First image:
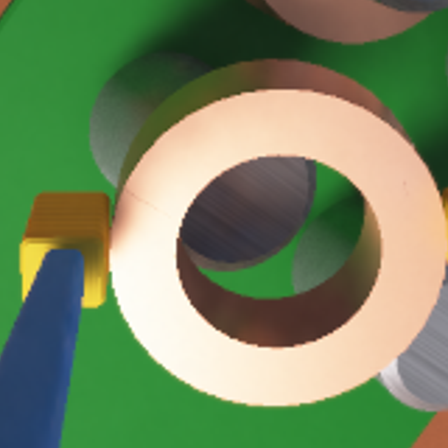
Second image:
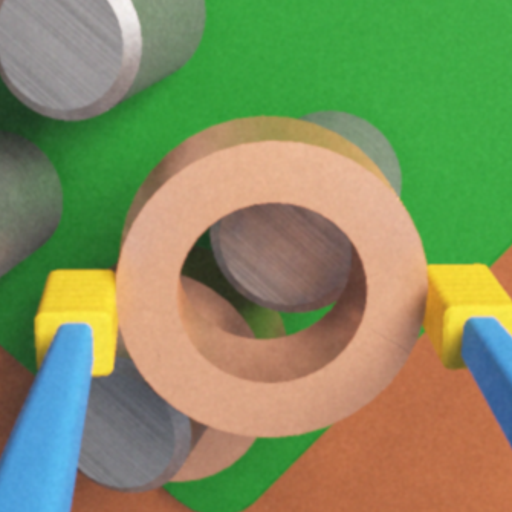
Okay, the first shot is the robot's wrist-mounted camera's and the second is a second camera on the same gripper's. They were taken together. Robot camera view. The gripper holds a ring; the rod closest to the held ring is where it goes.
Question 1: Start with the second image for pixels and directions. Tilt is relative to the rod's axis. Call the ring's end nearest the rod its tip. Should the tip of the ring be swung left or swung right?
It should be swung right.
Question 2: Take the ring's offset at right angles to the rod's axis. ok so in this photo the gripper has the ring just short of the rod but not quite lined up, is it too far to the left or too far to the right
too far to the left
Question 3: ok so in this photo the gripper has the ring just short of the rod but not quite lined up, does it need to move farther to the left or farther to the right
farther to the right
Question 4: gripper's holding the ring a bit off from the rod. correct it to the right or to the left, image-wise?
to the right
